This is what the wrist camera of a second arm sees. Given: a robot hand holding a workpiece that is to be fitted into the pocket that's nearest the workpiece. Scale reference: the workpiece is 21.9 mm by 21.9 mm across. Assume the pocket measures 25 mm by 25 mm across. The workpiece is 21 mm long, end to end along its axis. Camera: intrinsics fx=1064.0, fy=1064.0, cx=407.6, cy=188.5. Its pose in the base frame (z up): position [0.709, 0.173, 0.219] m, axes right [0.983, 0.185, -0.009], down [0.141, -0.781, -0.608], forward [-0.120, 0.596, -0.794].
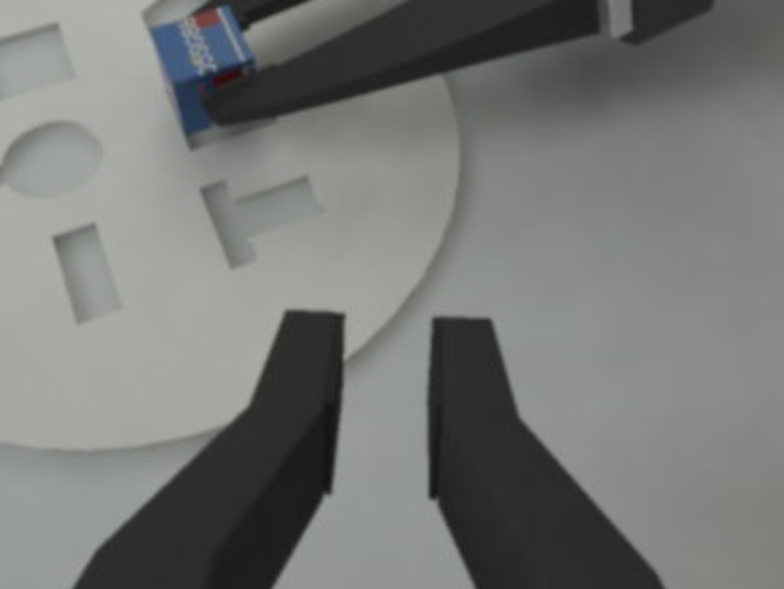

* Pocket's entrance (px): x=220, y=105
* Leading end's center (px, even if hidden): x=213, y=97
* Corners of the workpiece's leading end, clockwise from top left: x=165, y=82, x=238, y=60, x=262, y=111, x=187, y=135
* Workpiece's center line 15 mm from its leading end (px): x=204, y=58
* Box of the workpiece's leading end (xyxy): [165, 60, 262, 135]
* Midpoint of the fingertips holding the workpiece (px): x=189, y=77
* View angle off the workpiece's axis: 44°
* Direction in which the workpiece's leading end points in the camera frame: [0.01, 0.61, 0.79]
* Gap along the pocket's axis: 6.6 mm
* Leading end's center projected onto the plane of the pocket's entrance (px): x=216, y=112
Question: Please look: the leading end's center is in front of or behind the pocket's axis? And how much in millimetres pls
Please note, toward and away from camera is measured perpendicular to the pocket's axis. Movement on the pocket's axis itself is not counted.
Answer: 2.4 mm in front
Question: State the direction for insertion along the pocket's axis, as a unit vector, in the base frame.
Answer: [0.00, 0.00, -1.00]
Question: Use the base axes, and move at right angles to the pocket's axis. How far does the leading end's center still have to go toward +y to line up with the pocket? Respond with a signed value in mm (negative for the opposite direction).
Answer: 2.8
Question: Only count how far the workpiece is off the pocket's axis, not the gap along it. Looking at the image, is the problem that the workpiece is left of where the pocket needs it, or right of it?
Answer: It's left of it.
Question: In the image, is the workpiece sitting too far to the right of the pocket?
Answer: No
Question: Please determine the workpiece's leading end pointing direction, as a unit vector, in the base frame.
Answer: [0.00, 0.00, -1.00]
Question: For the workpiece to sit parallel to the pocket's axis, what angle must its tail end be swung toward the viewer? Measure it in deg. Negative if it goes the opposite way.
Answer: 0
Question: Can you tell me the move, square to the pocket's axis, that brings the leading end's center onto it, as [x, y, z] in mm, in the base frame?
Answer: [0.2, 2.8, 0.0]
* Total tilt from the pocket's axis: 0°
